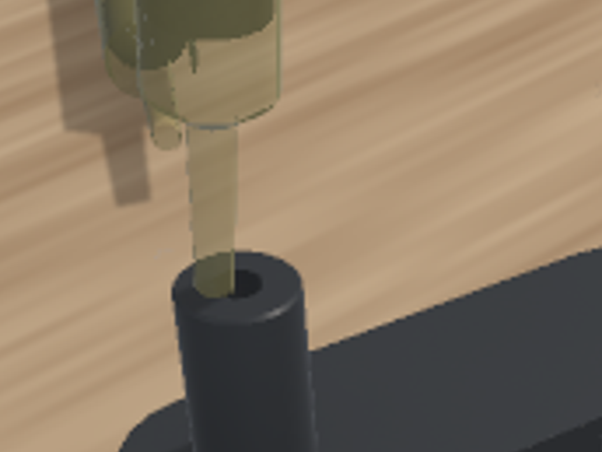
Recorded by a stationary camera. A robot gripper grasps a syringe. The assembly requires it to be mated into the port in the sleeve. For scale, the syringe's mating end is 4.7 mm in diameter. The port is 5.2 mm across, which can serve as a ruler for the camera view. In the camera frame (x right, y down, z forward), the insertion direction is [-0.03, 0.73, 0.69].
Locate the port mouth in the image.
[237, 284]
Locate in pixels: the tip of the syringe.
[214, 285]
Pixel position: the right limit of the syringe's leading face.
[234, 285]
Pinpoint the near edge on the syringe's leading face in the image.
[215, 297]
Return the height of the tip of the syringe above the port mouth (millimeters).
0.3 mm
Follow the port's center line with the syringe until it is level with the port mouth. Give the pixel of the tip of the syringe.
[214, 288]
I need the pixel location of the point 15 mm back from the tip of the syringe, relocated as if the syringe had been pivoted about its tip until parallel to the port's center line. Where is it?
[198, 148]
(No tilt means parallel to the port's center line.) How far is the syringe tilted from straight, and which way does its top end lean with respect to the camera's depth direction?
3 degrees, top end toward the camera
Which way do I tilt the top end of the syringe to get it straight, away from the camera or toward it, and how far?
Away from the camera, 3 degrees
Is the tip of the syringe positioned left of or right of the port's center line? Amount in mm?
left, 2.2 mm
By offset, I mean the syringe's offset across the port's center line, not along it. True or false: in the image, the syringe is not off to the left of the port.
False
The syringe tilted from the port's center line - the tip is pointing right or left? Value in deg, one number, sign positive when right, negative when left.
-5
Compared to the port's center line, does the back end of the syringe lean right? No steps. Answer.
yes
